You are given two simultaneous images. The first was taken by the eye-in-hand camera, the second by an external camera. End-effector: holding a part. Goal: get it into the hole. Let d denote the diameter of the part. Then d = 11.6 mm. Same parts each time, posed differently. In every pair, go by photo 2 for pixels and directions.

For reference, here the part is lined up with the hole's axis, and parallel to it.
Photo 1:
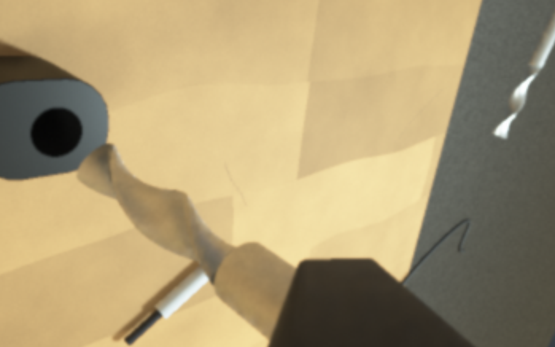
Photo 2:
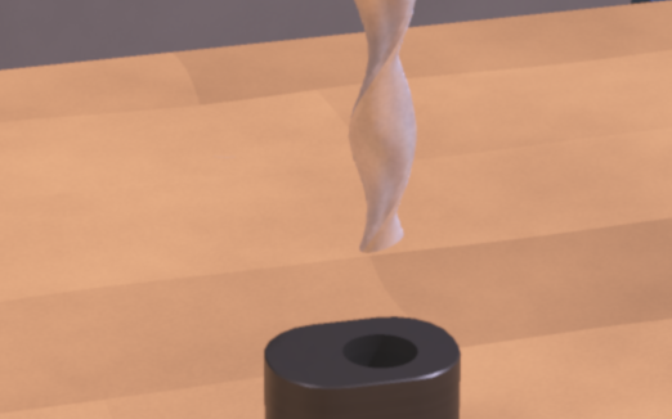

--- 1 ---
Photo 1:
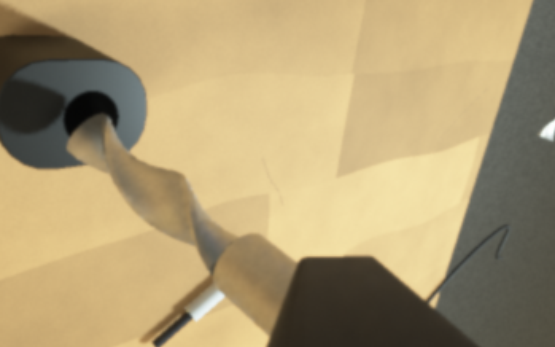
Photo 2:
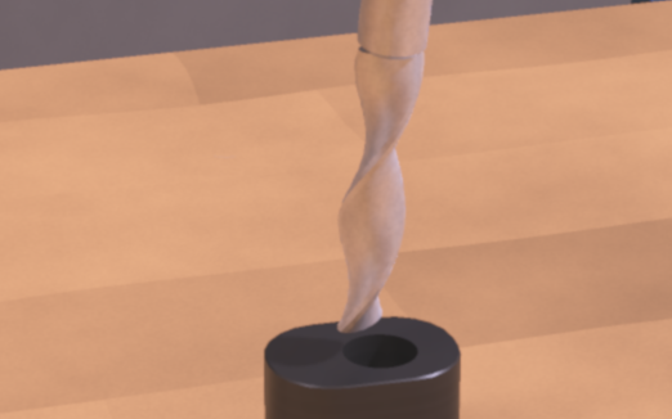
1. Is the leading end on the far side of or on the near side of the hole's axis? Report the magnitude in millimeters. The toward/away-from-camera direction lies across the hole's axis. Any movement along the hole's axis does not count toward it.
Near side, 2 mm
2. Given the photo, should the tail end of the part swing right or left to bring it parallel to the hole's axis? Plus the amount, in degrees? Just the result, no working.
Left, 5°
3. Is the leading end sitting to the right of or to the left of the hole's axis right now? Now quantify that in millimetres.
Left, 4 mm

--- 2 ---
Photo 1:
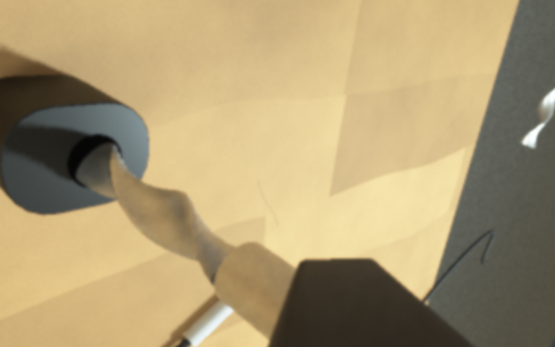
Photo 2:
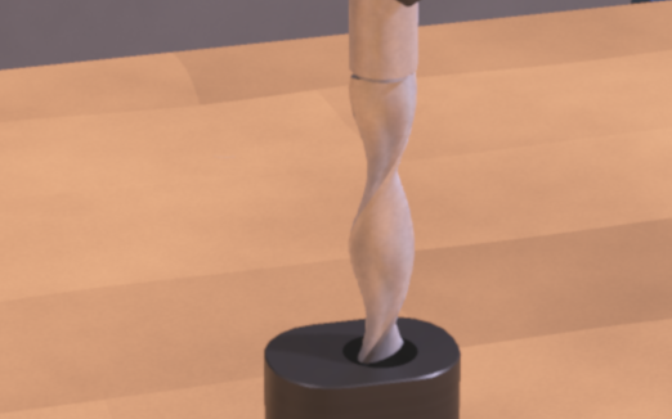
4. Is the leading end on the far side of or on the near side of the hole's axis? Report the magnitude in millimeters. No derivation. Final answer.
0 mm
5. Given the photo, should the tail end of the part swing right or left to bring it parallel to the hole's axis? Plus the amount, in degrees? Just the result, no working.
0°
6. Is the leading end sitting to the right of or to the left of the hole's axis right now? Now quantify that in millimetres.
0 mm

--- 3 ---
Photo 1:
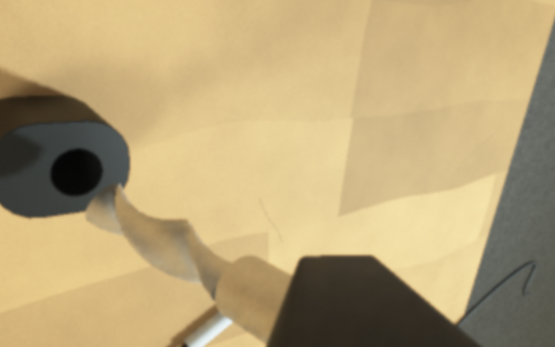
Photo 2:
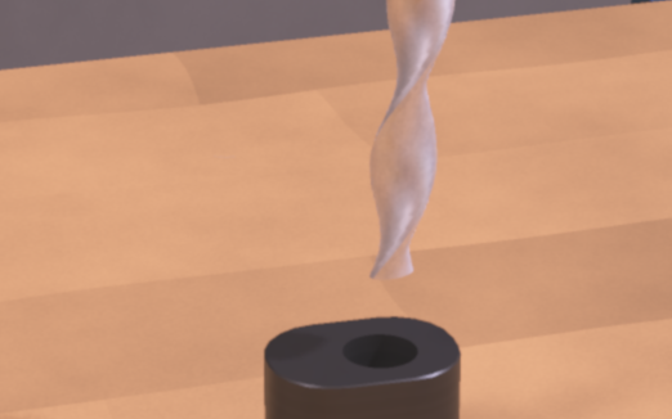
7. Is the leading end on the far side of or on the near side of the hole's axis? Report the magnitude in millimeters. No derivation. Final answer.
Near side, 1 mm
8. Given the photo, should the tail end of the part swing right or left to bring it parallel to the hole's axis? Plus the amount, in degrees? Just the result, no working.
Left, 5°
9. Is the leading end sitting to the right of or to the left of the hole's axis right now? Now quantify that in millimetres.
Right, 2 mm

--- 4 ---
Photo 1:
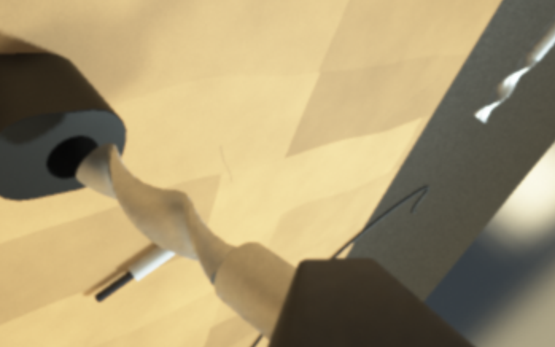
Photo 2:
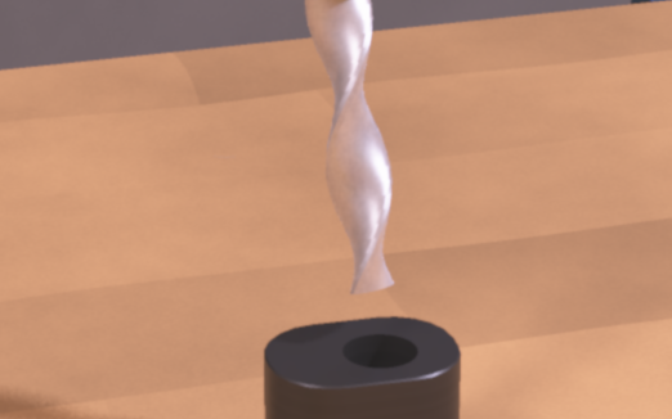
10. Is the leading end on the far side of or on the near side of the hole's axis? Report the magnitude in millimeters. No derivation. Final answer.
Far side, 6 mm
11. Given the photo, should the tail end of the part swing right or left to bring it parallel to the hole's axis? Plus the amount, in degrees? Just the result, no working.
Right, 7°
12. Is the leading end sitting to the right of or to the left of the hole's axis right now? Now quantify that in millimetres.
Left, 2 mm

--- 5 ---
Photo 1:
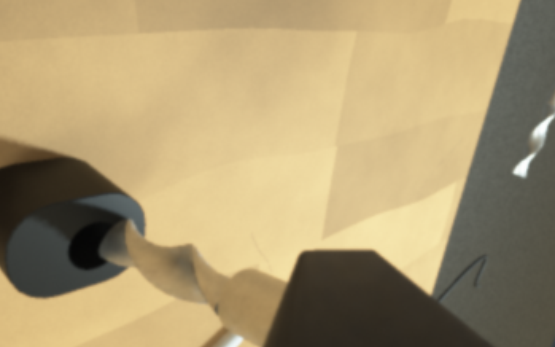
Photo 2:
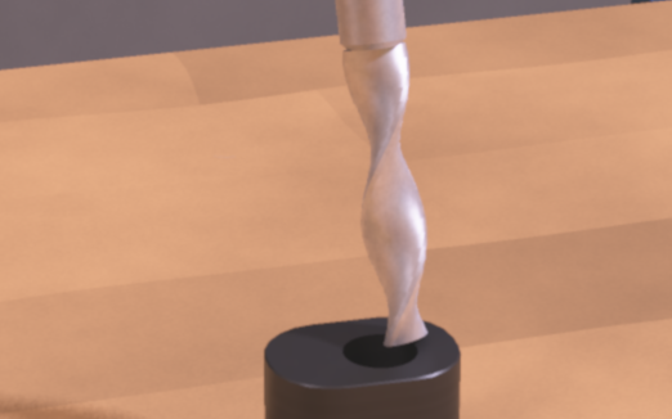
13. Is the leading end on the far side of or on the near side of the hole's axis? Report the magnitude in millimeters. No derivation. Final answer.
Far side, 3 mm
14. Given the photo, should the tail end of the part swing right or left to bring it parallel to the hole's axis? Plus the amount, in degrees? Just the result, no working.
Right, 7°
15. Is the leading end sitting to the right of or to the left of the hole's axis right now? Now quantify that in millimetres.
Right, 5 mm
